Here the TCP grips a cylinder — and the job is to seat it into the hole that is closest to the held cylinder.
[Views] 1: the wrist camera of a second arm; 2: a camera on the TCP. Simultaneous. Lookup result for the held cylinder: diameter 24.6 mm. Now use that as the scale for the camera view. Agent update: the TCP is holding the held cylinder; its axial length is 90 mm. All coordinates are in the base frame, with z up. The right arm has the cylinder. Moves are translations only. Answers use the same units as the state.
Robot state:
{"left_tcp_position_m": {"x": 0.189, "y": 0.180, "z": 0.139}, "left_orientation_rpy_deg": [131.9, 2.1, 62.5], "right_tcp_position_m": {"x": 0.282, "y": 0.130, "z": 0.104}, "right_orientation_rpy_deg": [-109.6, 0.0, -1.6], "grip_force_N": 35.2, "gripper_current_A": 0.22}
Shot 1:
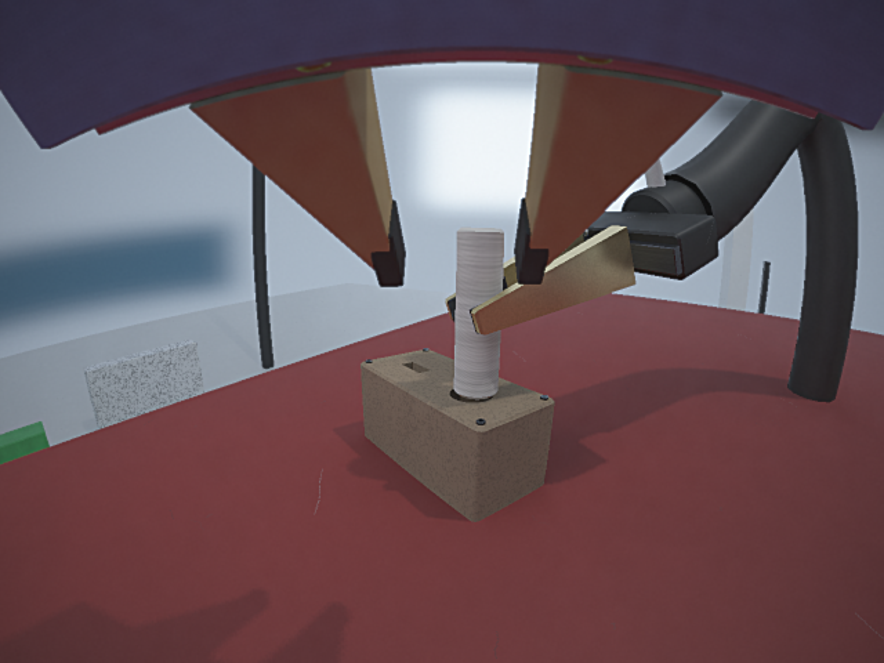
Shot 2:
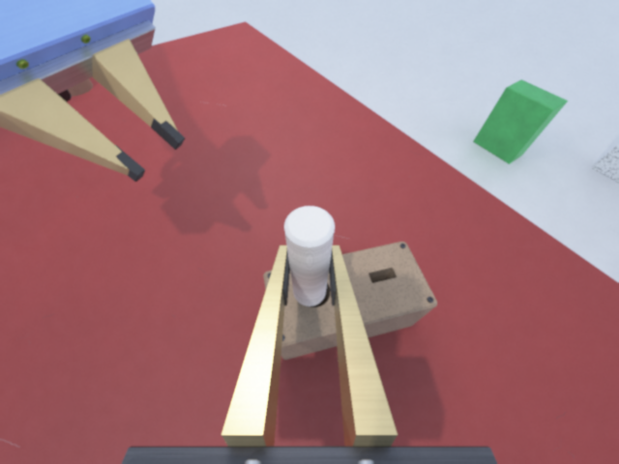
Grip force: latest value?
35.2 N

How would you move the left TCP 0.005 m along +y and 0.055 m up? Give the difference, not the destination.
{"x": 0.000, "y": 0.005, "z": 0.055}
